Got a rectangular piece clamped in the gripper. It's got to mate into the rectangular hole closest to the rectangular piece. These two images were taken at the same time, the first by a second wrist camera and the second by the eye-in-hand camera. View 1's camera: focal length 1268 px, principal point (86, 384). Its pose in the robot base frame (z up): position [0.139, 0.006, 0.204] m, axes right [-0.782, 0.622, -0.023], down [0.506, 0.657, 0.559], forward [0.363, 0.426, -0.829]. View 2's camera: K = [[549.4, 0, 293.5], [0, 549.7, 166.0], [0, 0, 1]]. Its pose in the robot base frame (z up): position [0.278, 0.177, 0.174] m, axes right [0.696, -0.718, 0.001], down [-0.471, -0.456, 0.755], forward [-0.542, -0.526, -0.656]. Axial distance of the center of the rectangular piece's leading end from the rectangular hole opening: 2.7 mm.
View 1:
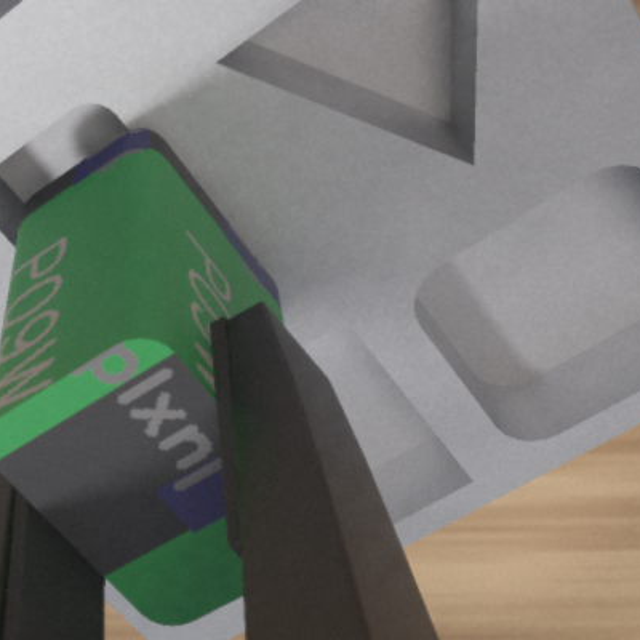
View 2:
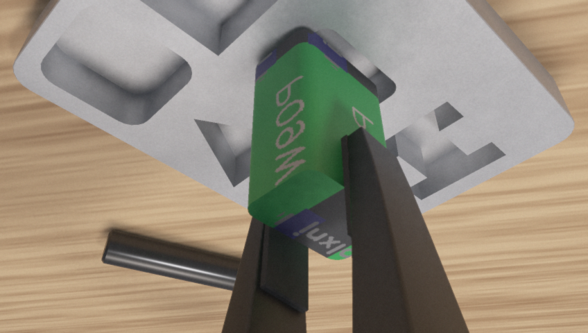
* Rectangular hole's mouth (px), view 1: (108, 234)
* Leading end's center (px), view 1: (151, 257)
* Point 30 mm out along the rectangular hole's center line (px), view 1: (106, 334)
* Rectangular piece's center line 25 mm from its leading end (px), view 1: (153, 341)
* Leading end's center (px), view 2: (317, 80)
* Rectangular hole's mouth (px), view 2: (337, 79)
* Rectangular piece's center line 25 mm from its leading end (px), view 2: (320, 132)
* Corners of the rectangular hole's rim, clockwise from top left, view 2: (270, 69), (326, 23), (401, 88), (346, 126)
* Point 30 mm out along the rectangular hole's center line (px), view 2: (342, 140)
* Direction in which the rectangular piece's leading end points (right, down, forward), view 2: [-0.01, -0.75, 0.66]
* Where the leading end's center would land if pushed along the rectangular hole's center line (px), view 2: (317, 75)
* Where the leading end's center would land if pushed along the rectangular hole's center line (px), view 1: (151, 249)
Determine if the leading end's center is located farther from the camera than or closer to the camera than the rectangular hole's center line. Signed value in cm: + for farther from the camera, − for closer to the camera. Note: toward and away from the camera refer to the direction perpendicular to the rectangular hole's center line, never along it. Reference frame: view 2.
-0.24
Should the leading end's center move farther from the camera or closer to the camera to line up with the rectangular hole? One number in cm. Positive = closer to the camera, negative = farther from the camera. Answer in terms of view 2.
-0.24
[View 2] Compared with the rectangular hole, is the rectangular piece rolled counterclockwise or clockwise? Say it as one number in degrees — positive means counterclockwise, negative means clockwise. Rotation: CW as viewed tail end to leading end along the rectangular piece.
-1
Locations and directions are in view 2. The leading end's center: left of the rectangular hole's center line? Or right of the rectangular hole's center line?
Left
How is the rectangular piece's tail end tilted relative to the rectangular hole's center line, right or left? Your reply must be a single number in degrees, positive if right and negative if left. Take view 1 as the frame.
0
